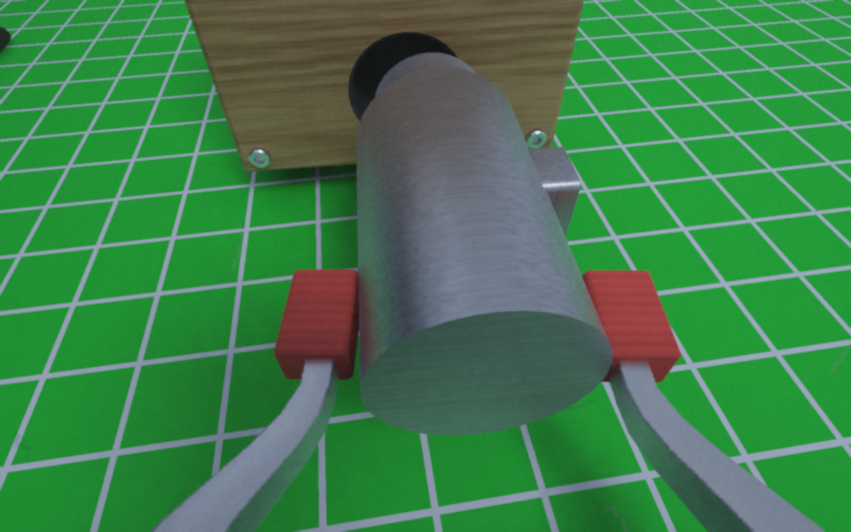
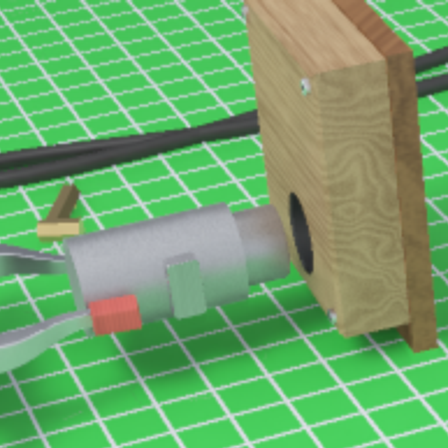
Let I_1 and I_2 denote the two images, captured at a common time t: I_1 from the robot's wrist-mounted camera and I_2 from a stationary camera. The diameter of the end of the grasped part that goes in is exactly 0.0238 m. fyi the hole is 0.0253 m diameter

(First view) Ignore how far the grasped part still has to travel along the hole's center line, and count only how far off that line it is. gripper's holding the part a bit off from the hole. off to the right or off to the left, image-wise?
to the right
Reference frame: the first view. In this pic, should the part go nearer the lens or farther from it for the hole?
Farther
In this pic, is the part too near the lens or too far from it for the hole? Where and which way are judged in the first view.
Too near
